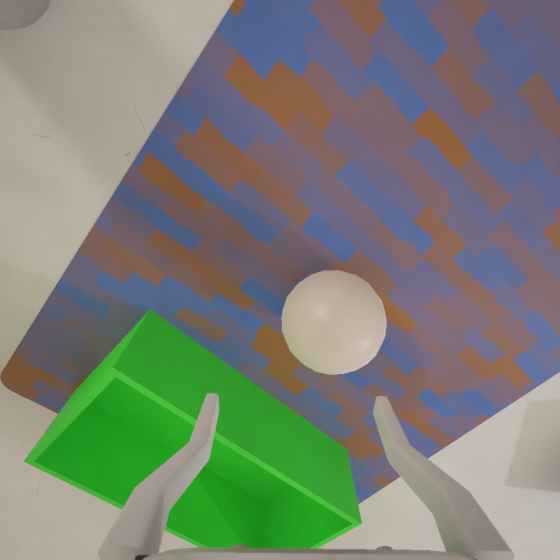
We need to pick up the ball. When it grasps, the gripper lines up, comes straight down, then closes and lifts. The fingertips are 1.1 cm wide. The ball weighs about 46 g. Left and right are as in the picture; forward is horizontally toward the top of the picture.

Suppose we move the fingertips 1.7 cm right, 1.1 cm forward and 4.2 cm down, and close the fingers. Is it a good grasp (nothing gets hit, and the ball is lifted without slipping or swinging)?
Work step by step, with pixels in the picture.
Open fingertips: (263, 324) and (390, 326)
Their height above the table: 2.9 cm
Way in: clear.
The fingers overlap it by 2.4 cm from their tips.
Width at the pads: 5.1 cm
Once gripped, the pads press on it about 10° from head-on.
Weight: about 46 g
Center of mass: (332, 321), 0.1 cm horizontally from the middle of where it's gripped
The pads can hold that.
Answer: Yes

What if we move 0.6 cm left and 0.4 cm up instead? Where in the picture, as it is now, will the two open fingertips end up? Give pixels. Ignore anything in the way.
(202, 410) and (362, 413)

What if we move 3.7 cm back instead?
(224, 461) and (364, 464)

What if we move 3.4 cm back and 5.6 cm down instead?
(237, 374) and (345, 376)
